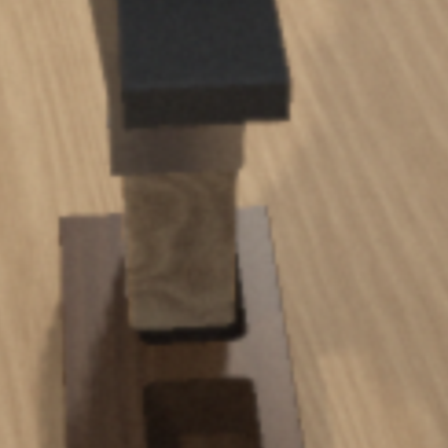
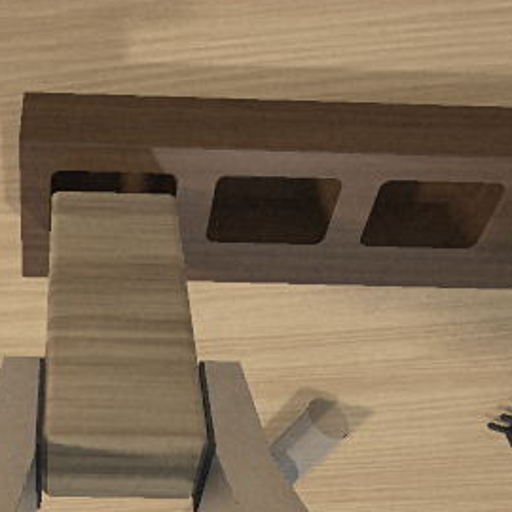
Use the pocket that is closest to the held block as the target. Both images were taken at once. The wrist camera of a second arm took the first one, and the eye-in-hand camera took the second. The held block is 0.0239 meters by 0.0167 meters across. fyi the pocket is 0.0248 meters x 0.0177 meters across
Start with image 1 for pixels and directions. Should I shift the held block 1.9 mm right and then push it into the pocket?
Yes. It's already straight, so go ahead.
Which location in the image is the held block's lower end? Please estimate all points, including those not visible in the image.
(177, 276)
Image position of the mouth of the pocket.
(188, 286)
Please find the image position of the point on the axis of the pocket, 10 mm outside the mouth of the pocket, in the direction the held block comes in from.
(188, 244)
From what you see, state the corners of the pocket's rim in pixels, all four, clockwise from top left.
(131, 235), (234, 230), (249, 339), (139, 346)
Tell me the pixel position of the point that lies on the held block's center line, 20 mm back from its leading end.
(176, 189)
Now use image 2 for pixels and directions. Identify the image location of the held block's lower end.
(111, 222)
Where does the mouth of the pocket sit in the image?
(112, 206)
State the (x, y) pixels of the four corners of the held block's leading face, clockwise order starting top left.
(57, 192), (170, 195), (162, 250), (56, 247)
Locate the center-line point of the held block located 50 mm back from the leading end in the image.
(120, 439)
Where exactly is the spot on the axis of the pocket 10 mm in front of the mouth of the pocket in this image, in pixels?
(113, 240)
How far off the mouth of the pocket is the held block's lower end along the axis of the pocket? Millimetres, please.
2.5 mm
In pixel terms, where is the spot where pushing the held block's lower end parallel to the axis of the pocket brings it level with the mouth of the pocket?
(111, 214)
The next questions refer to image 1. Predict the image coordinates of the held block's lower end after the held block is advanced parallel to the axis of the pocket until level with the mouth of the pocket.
(177, 286)
